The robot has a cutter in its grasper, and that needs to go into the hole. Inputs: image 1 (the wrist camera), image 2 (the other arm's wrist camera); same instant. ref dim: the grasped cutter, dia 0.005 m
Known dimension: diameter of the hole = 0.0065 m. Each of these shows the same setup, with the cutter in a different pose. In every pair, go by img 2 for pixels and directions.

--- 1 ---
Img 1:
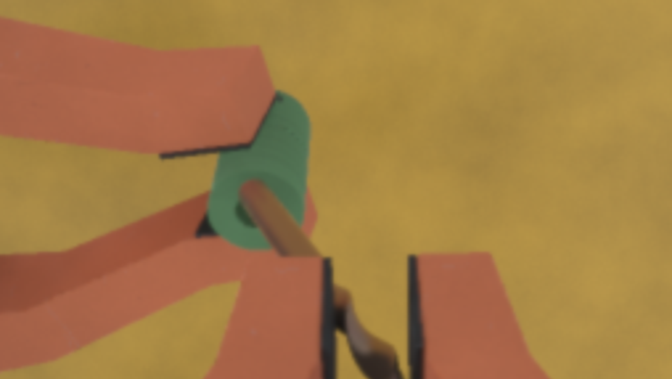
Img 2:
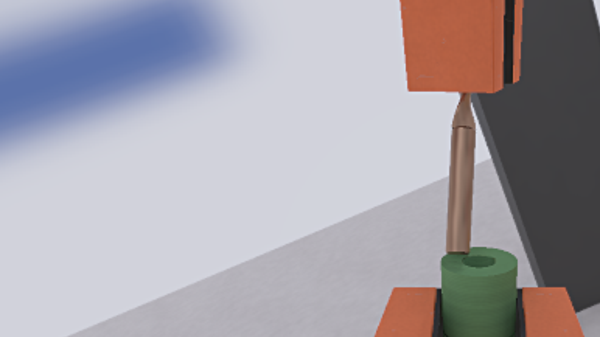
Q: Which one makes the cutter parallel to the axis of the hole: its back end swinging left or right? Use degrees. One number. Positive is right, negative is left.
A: -3
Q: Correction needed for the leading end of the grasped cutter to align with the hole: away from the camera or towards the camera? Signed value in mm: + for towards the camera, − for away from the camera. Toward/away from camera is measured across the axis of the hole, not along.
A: 1.0
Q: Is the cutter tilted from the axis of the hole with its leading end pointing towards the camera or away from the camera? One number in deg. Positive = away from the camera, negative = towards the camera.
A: -25
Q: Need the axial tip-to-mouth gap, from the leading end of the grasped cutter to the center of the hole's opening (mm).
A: 1.0 mm

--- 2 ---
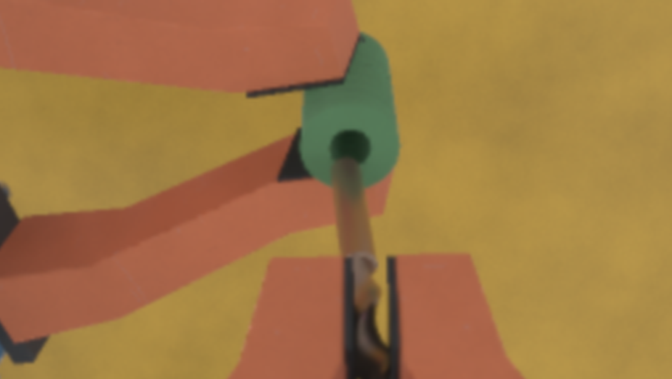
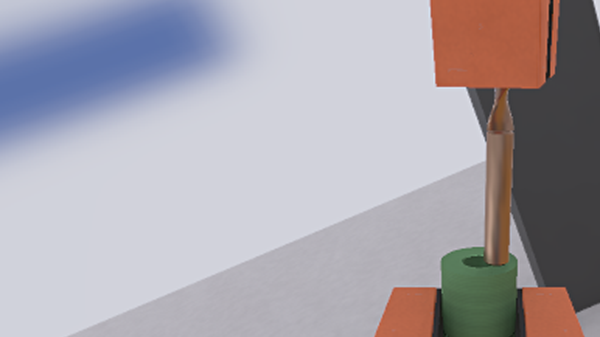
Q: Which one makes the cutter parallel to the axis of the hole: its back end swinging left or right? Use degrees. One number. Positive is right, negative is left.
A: -1
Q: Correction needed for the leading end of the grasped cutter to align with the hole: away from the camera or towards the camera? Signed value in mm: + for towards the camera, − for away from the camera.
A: -1.7
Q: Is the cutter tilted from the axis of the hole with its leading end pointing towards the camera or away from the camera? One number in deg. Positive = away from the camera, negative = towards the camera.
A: -3
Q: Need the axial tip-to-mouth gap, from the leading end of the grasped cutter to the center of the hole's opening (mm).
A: 0.3 mm

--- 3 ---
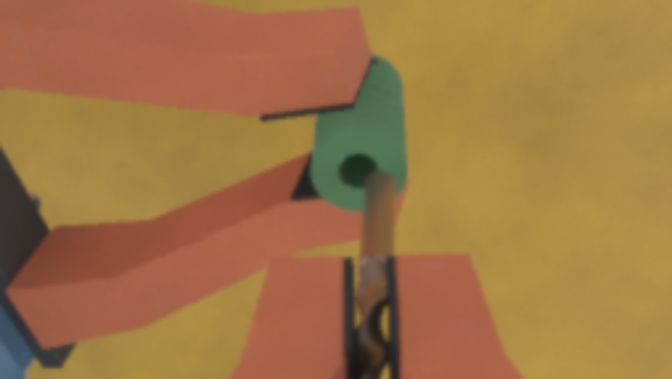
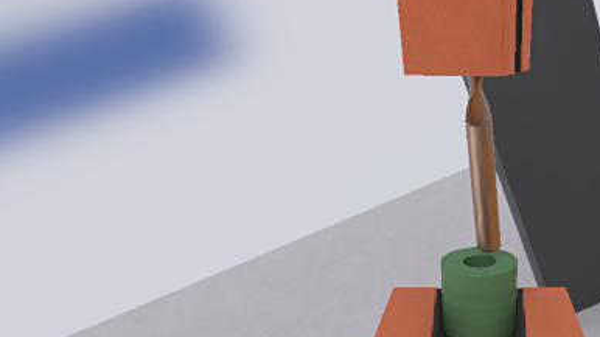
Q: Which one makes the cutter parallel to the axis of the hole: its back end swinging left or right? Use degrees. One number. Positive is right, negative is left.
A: 5
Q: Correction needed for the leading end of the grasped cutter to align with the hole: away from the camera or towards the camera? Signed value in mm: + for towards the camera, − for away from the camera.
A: 3.0
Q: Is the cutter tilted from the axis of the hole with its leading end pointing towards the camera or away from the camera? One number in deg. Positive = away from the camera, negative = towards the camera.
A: 1
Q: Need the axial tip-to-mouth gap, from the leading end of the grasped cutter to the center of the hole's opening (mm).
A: 1.4 mm

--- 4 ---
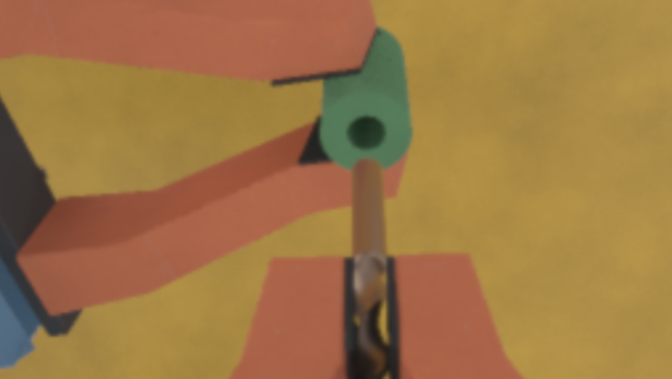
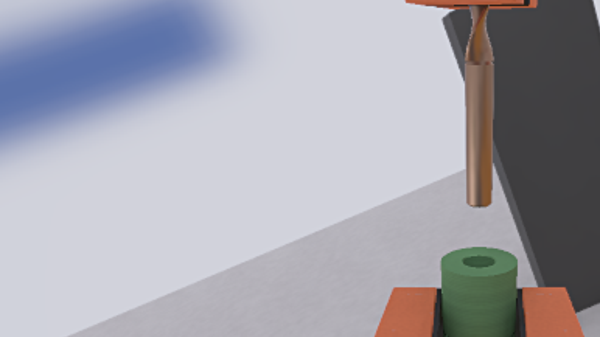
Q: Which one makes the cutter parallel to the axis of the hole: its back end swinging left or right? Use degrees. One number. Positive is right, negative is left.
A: 0
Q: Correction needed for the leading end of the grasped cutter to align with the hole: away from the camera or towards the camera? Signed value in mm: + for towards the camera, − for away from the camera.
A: 0.0
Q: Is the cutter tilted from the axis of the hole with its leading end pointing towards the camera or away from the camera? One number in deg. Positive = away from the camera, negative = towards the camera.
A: 0
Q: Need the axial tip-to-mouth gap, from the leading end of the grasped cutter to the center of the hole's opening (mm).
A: 11.6 mm

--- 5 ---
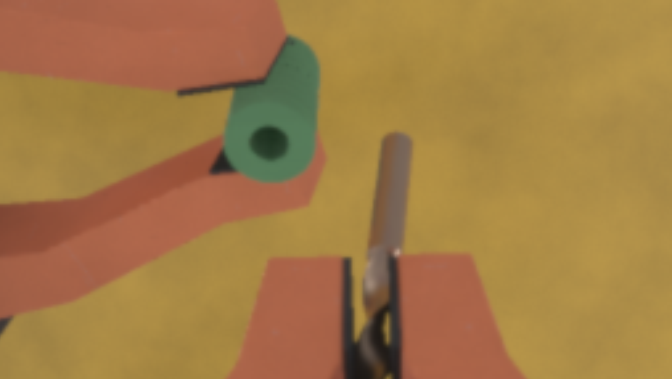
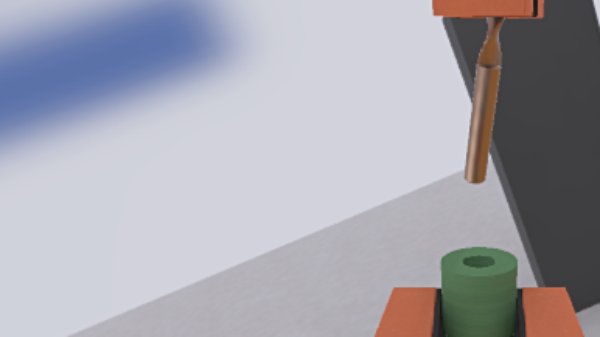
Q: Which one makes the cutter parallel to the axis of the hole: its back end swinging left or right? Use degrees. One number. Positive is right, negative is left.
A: -7
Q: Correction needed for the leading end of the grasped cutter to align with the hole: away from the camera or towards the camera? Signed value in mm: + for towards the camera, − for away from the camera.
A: 21.8
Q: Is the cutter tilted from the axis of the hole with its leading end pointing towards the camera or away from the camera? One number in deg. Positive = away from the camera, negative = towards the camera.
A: 8
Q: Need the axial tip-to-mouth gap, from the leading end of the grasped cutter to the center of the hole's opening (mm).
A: 10.9 mm

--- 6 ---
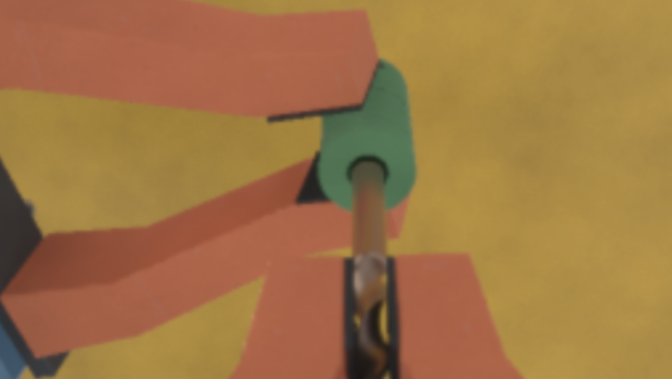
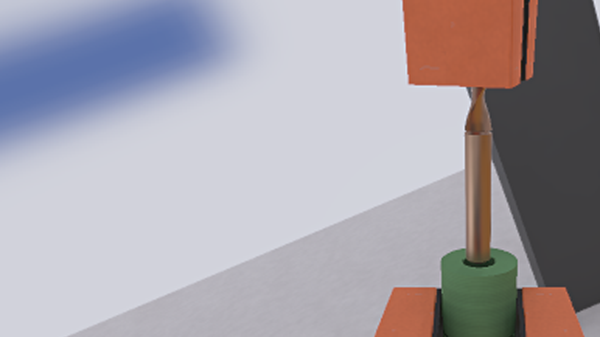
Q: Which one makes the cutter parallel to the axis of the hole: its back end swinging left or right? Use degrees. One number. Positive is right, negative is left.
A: 0
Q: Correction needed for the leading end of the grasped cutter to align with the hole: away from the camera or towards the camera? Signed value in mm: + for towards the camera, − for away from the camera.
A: 0.1
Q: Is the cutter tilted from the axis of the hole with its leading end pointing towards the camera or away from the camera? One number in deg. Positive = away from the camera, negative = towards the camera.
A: 0
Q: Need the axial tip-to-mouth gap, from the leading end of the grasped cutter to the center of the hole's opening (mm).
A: 0.2 mm
